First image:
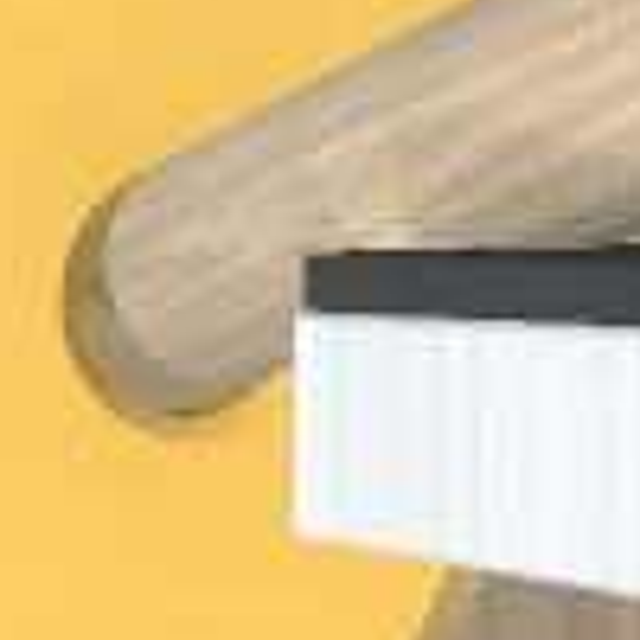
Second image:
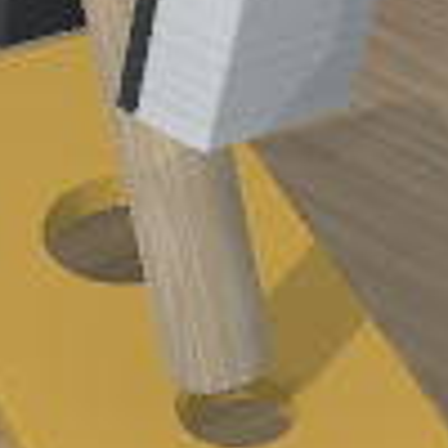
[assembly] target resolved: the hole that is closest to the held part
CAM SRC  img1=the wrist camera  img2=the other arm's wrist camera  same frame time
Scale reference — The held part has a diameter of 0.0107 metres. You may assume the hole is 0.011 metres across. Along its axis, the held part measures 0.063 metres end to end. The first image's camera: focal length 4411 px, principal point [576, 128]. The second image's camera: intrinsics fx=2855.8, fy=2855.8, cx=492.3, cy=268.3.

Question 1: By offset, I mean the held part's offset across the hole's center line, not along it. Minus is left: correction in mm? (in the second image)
2 mm
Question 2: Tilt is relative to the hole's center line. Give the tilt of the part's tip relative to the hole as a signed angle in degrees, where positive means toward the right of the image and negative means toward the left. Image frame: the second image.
+8°
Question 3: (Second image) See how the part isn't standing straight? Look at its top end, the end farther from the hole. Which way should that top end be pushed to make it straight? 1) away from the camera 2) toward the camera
2
